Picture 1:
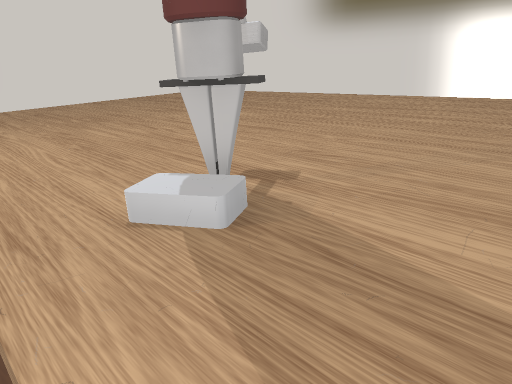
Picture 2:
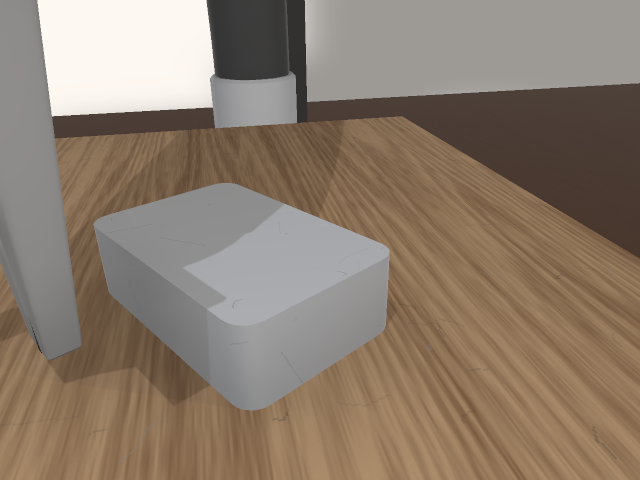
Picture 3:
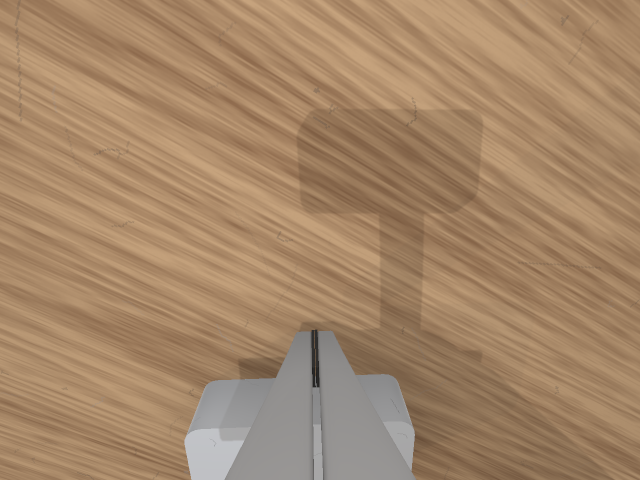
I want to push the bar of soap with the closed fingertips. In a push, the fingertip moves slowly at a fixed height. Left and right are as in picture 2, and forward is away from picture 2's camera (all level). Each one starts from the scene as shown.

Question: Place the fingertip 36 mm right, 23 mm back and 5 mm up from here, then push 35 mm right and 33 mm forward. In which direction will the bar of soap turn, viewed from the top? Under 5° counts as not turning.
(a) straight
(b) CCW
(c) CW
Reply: b

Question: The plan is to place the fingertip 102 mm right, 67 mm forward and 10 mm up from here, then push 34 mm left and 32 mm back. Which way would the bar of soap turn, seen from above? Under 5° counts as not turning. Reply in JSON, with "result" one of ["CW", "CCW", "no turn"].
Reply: {"result": "CW"}

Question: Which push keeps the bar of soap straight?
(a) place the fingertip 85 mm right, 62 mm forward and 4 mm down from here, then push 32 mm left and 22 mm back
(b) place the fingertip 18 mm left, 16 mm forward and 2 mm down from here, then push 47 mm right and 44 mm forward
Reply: (a)

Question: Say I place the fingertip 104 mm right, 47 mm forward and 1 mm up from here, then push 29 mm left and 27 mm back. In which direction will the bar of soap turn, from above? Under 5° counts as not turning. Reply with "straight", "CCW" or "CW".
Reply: CW

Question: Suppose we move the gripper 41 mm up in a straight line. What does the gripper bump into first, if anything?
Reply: Nothing

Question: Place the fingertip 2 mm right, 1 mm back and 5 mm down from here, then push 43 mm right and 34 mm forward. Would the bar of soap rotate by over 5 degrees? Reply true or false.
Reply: false

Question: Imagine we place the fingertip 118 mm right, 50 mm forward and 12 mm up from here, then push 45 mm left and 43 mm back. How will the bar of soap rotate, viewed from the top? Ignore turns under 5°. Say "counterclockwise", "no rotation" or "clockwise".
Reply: clockwise

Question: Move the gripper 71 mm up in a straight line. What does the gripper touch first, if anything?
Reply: Nothing

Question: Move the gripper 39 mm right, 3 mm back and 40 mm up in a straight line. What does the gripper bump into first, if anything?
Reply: Nothing
